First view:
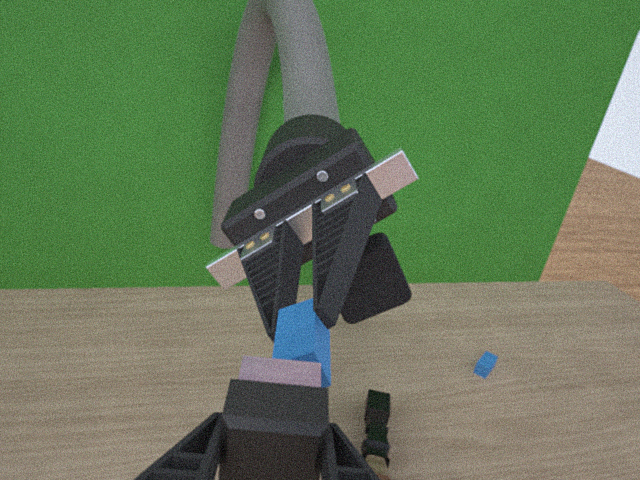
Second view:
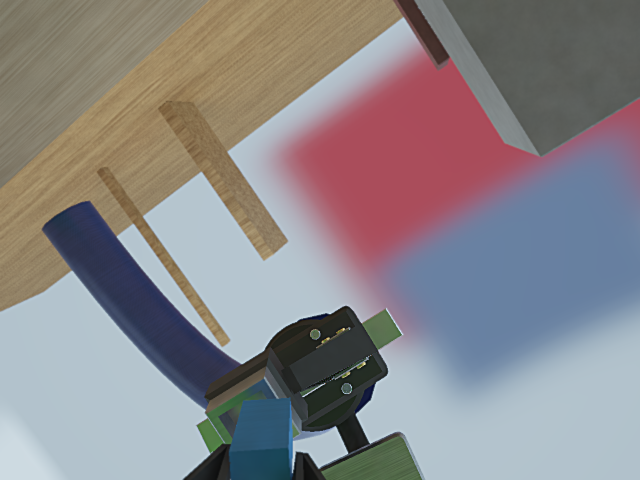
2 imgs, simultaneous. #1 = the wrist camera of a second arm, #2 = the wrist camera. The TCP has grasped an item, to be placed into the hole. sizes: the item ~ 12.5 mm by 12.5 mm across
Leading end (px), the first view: [301, 375]
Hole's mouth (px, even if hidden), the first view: [279, 388]
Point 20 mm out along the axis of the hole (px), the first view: [284, 342]
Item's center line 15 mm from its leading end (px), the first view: [303, 342]
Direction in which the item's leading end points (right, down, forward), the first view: [0.00, 0.42, -0.91]
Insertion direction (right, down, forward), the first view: [0.00, 0.42, -0.91]
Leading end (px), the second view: [268, 422]
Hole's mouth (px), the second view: [253, 424]
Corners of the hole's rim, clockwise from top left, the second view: [217, 416], [261, 390], [287, 431], [245, 457]
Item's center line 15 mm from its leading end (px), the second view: [264, 449]
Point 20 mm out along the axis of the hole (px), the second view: [245, 460]
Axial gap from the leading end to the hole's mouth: 6.3 mm
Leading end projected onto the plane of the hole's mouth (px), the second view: [269, 412]
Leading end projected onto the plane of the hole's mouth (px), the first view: [300, 391]
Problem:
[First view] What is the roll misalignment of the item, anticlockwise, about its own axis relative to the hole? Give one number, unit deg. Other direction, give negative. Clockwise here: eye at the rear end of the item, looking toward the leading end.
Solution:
-28.7
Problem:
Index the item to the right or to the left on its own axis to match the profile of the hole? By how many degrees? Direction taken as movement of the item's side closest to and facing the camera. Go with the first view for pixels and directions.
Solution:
28.7° right
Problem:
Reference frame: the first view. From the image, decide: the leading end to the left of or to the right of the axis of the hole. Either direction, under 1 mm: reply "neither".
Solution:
Right
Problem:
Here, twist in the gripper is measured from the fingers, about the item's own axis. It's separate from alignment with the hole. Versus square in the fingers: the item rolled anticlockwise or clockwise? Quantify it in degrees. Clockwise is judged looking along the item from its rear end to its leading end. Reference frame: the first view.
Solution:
10.6° anticlockwise
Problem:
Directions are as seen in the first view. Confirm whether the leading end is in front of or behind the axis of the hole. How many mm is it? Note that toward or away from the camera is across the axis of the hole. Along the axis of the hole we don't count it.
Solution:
0.6 mm behind
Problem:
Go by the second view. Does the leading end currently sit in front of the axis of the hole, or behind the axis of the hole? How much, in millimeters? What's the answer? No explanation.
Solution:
4.0 mm in front
